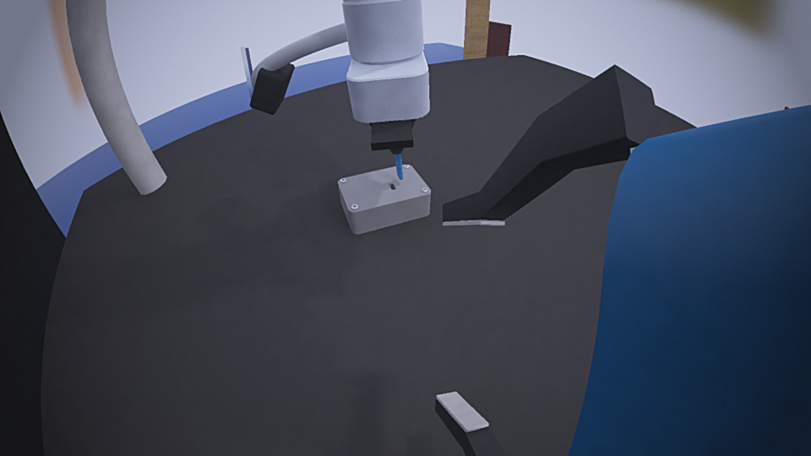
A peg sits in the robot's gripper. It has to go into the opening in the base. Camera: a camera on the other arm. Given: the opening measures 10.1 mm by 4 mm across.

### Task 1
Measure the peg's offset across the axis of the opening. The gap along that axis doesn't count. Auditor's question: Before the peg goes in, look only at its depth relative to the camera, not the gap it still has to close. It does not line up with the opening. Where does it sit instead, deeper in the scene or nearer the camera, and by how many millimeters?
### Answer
Deeper in the scene, 7.0 mm
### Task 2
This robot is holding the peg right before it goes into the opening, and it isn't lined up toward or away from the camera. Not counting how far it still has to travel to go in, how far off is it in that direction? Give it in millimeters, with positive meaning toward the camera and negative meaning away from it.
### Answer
-7.0 mm
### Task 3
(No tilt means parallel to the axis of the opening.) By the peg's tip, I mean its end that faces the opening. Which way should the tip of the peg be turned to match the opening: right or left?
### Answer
Left
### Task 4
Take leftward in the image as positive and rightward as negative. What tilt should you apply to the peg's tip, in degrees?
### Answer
3.8°
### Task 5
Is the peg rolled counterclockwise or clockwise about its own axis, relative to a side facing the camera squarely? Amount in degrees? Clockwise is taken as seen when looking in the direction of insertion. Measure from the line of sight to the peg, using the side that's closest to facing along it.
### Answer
Hard to tell from this view: somewhere between 5.0 degrees counterclockwise and 42.0 degrees counterclockwise. A closer look or another angle would help.
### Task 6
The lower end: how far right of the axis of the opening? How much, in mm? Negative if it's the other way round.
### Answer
7.1
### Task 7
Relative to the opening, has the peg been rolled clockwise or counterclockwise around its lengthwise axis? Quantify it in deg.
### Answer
Hard to tell from this view: somewhere between 31.0 degrees clockwise and 7.0 degrees counterclockwise. A closer look or another angle would help.
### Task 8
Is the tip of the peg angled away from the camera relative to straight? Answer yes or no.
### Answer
yes
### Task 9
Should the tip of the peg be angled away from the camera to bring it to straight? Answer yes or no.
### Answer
no
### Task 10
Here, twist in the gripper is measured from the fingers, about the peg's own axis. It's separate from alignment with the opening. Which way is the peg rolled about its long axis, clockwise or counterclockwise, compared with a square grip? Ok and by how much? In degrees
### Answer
Hard to tell from this view: probably between 8.0 degrees clockwise and 30.0 degrees counterclockwise. A closer look or another angle would help.
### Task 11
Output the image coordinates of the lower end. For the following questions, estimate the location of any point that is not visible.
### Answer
(400, 176)
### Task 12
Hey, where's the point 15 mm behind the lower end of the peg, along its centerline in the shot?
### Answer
(398, 163)
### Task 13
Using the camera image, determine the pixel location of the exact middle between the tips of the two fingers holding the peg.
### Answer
(397, 148)
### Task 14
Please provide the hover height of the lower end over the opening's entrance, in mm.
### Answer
5.6
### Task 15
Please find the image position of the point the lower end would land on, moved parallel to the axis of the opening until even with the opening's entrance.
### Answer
(400, 181)
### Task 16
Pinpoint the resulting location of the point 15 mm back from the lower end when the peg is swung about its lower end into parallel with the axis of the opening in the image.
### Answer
(399, 161)
